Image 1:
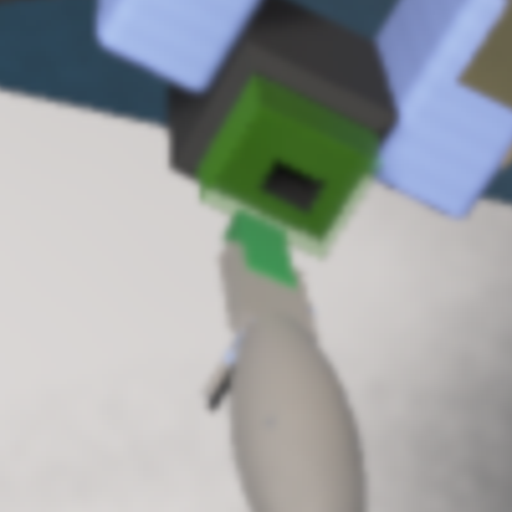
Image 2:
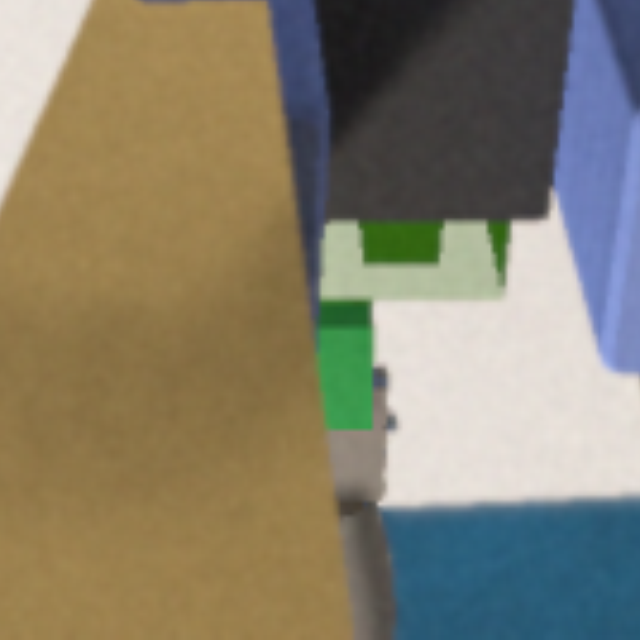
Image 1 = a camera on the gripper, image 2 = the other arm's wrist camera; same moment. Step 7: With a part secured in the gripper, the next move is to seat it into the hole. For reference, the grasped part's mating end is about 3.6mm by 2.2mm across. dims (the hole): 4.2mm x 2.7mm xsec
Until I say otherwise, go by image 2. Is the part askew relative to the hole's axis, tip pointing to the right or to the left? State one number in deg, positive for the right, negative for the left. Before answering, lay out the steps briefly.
Tip at (341, 313)
10 mm back along its center line: (339, 436)
If it were straight, that would be at (332, 437)
The difference has a component of 6.2 px to the right
At about 16.83 px/mm, that's 6.2 / 16.83 = 0.4 mm
Its rear end leans asin(0.4 / 10) = 2° that way, so its tip points to the left
=> -2
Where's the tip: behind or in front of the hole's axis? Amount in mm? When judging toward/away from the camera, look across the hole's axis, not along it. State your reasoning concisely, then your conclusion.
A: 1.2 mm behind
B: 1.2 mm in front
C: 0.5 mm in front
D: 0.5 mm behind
Image 2: tip at (341, 313), hole at (398, 246)
Image 1: tip at (253, 230), hole at (292, 186)
Let g be the gap along the axis, d the offset away from image 2's camera, and s the offset to the right in image 2
s ≈ -3.0 mm
In image 2 it looks 4.0 mm out along the axis: 0.71 g - 0.7 d - 0.01 s = 4.0
In image 1 it looks 2.5 mm out along the axis: 0.43 g + 0.79 d + 0.44 s = 2.5
Solving: g = 6.7 mm, d = 1.2 mm
=> A
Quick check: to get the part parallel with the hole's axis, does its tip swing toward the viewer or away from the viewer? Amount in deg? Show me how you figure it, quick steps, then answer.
Tip at (341, 313)
10 mm back along its center line: (339, 436)
If it were straight, that would be at (332, 437)
The difference has a component of 1.4 px away from the viewer
At about 13.94 px/mm, that's 1.4 / 13.94 = 0.1 mm
Its rear end leans asin(0.1 / 10) = 1° that way, so its tip points toward the viewer
=> Away, 1 degree
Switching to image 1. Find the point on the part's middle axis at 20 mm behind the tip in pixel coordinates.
(284, 384)
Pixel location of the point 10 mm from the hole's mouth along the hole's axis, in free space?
(303, 249)
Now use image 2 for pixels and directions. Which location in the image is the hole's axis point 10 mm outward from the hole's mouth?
(388, 377)
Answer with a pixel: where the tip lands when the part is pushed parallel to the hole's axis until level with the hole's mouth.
(347, 224)
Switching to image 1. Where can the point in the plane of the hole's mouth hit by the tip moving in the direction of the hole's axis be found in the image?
(247, 188)
